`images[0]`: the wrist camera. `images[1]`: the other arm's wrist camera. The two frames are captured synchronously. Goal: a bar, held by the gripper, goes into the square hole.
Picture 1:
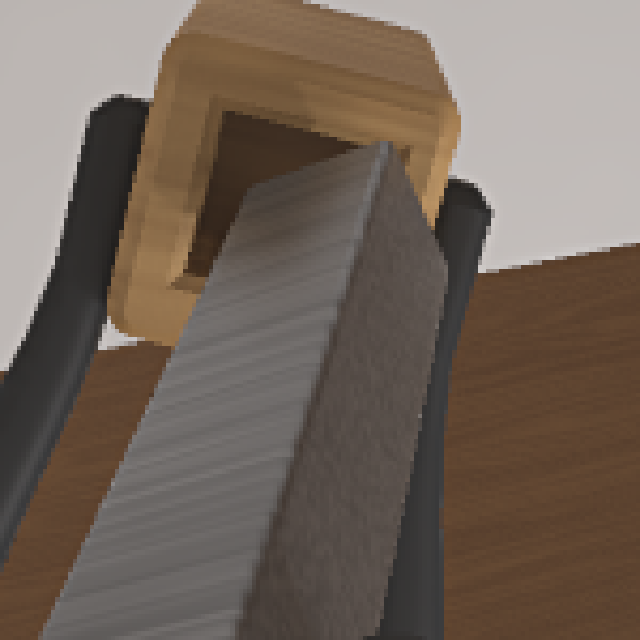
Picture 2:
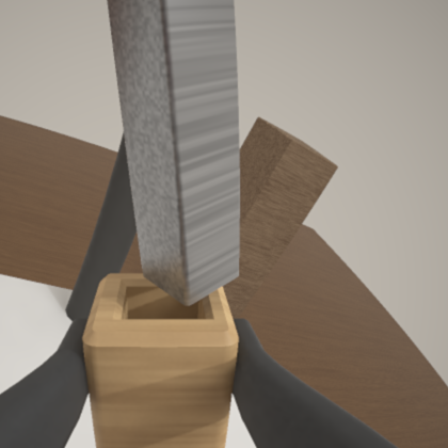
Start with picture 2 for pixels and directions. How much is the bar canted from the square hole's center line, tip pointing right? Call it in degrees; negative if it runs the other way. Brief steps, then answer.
Tip at (190, 274)
50 mm back along its center line: (171, 22)
If it were straight, that would be at (194, 27)
The difference has a component of 23.3 px left
At about 5.79 px/mm, that's 23.3 / 5.79 = 4.0 mm
Its tail end leans asin(4.0 / 50) = 5° that way, so its tip points right
Answer: 5
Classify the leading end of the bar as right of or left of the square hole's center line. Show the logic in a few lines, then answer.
Tip at (190, 274), square hole at (163, 297)
Gap along the axis ≈ 4.7 mm
Pushed straight in, it lands at (189, 294)
Its miss has a component of 26.7 px right
Scale that way ≈ 4.68 px/mm
Offset = 26.7 / 4.68 = 5.7 mm
Answer: Right
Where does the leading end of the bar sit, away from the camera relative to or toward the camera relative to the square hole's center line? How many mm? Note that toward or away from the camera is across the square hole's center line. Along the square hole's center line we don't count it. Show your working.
Picture 2: tip at (190, 274), square hole at (163, 297)
Picture 1: tip at (348, 232), square hole at (287, 216)
Let g be the gap along the axis, d the offset away from picture 2's camera, and s the offset to the right in picture 2
s ≈ 5.7 mm
In picture 2 it looks 4.7 mm out along the axis: 0.9 g + 0.44 d - 0.02 s = 4.7
In picture 1 it looks 0.8 mm out along the axis: 0.24 g - 0.96 d + 0.17 s = 0.8
Solving: g = 4.7 mm, d = 1.3 mm
Answer: Away, 1.3 mm
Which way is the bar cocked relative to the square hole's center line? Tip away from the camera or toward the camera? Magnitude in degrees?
Away, 12°
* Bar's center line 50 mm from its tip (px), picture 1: (249, 539)
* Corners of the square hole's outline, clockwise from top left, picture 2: (126, 281), (199, 281), (206, 316), (120, 316)
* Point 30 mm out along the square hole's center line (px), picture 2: (163, 153)
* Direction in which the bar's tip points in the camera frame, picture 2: [0.09, 0.79, 0.60]
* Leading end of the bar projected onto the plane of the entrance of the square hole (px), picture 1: (348, 220)
